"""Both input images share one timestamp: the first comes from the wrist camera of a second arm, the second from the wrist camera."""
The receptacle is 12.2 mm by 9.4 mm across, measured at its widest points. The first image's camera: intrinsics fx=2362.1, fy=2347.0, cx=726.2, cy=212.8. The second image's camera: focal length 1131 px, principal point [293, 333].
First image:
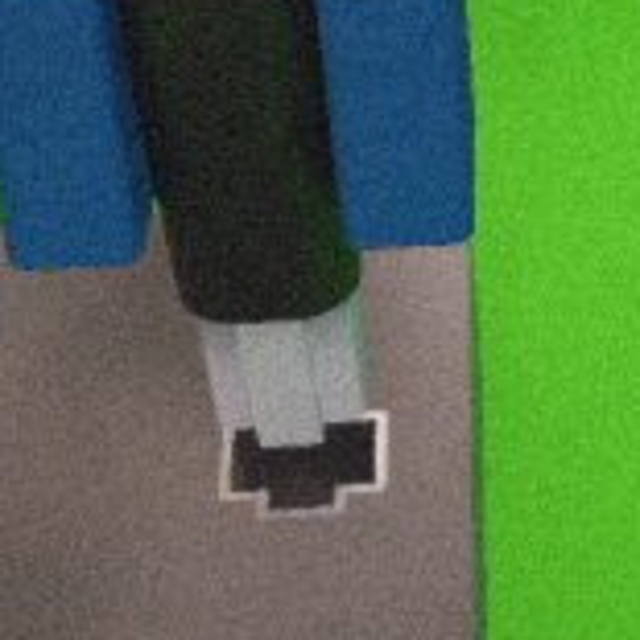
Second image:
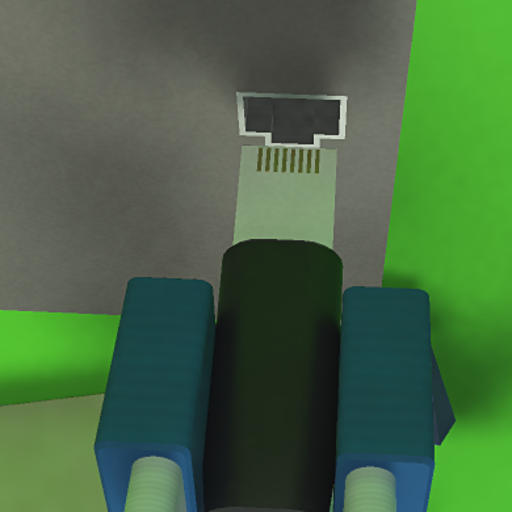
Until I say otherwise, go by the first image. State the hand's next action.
It's lined up and straight, so push it straight in.
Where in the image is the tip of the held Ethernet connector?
[294, 396]
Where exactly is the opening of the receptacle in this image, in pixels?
[303, 455]
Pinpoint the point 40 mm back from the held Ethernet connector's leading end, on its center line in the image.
[225, 22]
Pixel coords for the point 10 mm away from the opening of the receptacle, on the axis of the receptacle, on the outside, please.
[289, 377]
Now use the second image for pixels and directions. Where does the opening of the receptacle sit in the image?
[291, 116]
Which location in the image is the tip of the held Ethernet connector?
[289, 161]
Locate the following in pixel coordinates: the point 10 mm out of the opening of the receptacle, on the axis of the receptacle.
[287, 180]
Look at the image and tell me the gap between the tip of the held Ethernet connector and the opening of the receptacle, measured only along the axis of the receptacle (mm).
7 mm
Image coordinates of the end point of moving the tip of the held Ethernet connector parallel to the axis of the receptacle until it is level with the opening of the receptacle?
[293, 114]
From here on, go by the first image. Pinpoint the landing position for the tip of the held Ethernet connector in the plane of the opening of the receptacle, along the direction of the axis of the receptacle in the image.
[305, 453]
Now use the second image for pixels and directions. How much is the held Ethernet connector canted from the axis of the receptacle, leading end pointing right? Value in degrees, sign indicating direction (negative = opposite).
0
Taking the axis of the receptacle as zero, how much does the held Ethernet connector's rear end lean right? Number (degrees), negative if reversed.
0
